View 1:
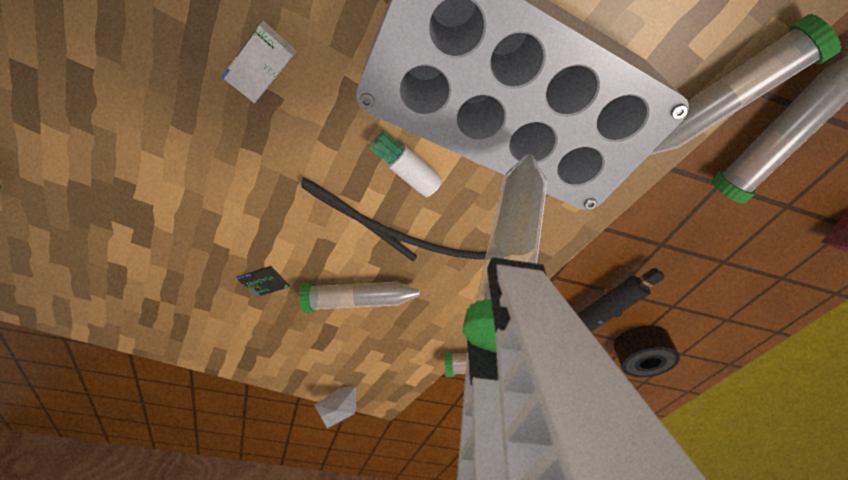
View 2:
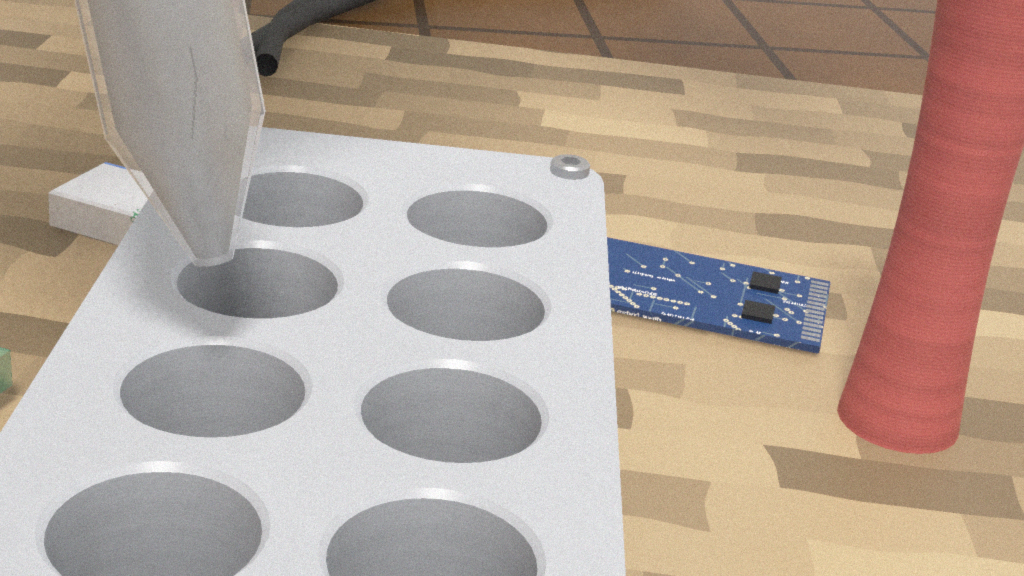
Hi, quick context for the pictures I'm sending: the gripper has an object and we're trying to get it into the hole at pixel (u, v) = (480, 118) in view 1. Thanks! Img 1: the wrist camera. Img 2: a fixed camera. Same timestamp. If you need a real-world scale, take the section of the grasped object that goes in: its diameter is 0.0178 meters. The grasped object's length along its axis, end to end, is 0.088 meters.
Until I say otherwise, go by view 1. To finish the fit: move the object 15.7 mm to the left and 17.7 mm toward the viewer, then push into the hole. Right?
Not yet. Tilt the object's back end 16° to the right and 3° toward the viewer, pivoting on its leading end. Then make that move, and slide it straight in.
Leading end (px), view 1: (529, 158)
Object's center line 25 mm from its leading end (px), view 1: (522, 197)
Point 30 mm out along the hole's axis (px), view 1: (487, 154)
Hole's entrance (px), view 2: (258, 277)
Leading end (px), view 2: (213, 260)
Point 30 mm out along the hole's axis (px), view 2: (263, 61)
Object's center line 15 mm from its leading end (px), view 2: (187, 132)
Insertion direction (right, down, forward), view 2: [-0.10, 0.89, 0.45]
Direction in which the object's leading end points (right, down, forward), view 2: [0.14, 0.95, 0.29]
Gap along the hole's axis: 13.9 mm
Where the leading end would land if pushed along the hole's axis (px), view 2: (212, 365)
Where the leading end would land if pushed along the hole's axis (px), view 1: (523, 142)
